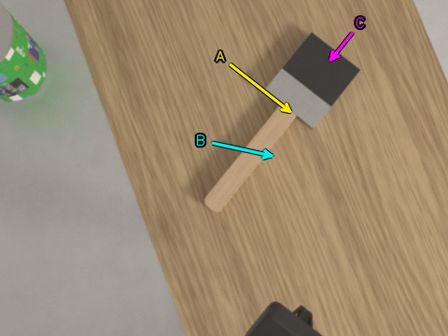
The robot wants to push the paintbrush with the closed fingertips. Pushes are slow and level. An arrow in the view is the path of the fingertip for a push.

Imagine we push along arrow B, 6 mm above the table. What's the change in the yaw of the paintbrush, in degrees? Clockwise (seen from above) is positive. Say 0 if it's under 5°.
-19

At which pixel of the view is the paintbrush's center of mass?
(288, 109)
